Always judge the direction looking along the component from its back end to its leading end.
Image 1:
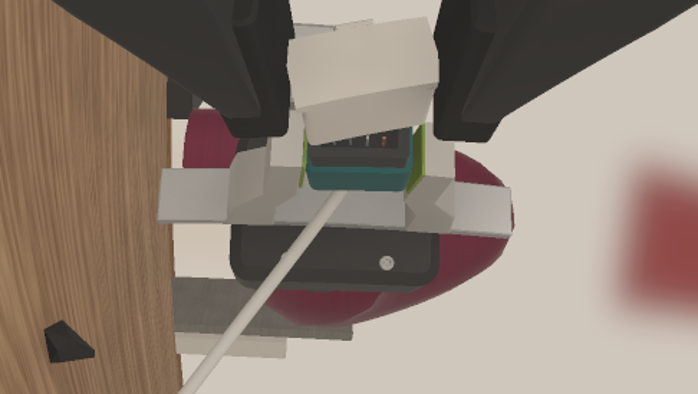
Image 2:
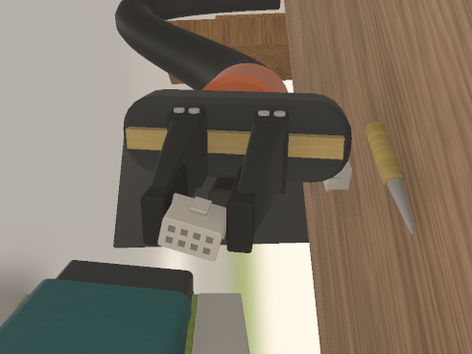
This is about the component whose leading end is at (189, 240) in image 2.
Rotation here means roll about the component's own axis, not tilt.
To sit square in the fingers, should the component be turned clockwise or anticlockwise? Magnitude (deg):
14° clockwise
